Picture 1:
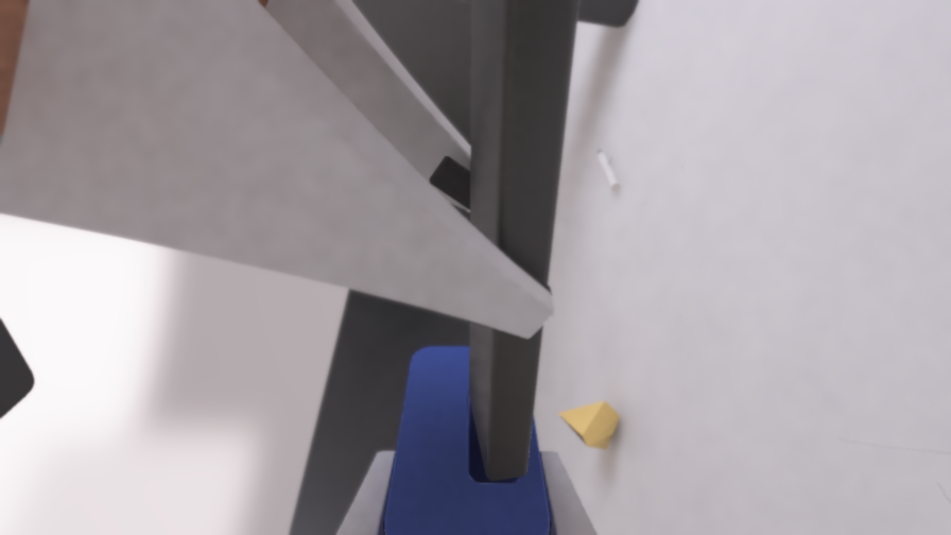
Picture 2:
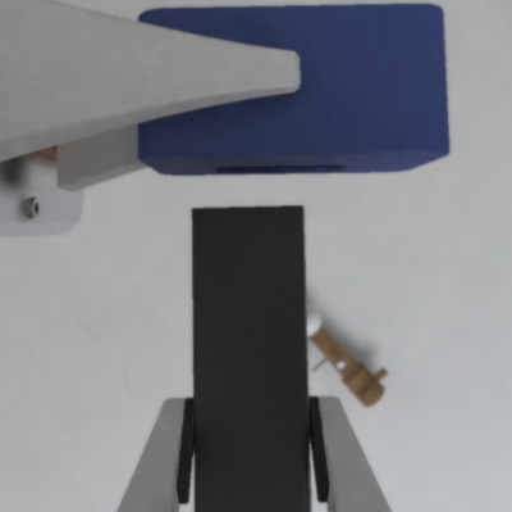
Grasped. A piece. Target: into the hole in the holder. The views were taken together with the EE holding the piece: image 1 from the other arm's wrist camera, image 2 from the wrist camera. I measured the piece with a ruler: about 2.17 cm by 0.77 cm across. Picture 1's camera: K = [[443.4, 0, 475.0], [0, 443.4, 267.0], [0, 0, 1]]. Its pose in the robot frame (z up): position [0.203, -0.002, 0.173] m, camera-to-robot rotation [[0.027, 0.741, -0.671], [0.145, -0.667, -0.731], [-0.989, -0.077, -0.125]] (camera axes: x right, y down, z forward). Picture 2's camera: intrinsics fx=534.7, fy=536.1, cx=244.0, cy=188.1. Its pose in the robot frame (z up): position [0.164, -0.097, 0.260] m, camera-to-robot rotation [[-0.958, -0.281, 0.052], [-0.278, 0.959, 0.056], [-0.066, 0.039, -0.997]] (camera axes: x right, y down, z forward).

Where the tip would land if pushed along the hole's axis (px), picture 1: (494, 453)
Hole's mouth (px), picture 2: (278, 169)
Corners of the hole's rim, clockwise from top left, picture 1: (468, 387), (512, 387), (523, 480), (468, 480)
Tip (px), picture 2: (248, 207)
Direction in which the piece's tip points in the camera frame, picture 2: [-0.02, -1.00, 0.08]

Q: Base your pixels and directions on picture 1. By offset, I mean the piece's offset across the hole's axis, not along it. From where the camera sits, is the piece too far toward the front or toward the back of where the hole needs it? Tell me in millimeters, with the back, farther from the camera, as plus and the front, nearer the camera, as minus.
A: -6.2 mm

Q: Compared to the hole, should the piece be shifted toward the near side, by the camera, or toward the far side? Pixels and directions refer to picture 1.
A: Toward the far side, 6.2 mm.
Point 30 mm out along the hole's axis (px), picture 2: (281, 323)
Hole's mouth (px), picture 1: (493, 429)

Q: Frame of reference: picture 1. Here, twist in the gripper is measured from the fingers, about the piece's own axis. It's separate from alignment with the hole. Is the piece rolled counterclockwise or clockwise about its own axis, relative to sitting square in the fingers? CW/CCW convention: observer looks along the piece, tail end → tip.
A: Counterclockwise

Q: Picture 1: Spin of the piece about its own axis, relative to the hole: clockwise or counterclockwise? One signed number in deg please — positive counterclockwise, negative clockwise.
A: 9

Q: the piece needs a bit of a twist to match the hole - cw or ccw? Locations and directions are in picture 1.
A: cw
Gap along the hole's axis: 7.4 mm
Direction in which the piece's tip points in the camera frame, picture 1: [-0.01, 0.86, 0.51]
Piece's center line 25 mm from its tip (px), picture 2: (250, 336)
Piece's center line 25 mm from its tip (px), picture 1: (500, 330)
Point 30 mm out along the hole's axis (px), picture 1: (498, 319)
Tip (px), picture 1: (495, 429)
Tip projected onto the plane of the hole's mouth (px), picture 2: (247, 169)
